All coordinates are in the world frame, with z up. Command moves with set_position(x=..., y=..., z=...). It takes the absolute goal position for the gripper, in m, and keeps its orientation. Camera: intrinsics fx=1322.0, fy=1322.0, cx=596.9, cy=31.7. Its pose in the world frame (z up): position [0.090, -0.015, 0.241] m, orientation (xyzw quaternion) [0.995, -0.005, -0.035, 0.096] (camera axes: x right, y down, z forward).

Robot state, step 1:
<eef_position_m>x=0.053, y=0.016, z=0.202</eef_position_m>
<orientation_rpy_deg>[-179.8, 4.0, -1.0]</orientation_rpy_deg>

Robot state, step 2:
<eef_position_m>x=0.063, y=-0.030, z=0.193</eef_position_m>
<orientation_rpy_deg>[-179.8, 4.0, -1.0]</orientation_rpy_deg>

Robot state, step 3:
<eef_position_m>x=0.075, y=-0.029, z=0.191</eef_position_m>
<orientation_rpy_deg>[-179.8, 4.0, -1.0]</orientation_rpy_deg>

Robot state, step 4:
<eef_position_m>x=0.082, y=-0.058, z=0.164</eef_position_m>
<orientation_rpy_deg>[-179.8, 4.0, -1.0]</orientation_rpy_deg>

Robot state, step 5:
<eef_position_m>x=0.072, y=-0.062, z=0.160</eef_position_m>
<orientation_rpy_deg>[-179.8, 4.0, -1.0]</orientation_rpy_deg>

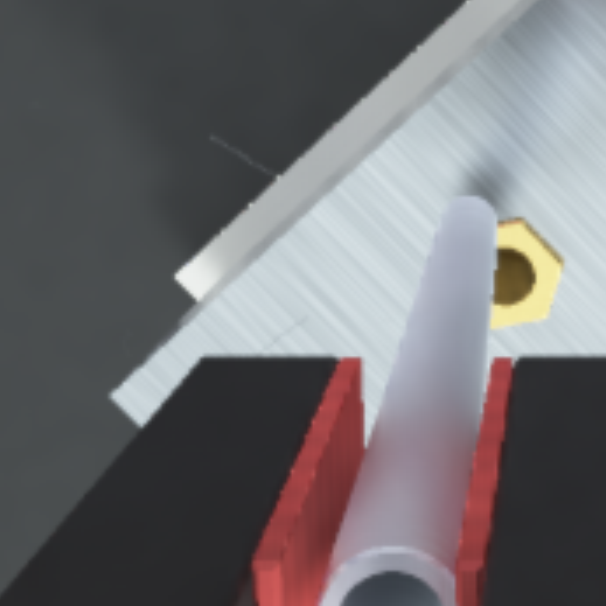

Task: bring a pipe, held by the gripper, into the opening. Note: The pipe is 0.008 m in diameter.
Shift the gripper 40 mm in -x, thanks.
set_position(x=0.032, y=-0.062, z=0.160)
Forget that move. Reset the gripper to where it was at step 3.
set_position(x=0.075, y=-0.029, z=0.191)
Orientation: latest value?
[-179.8, 4.0, -1.0]
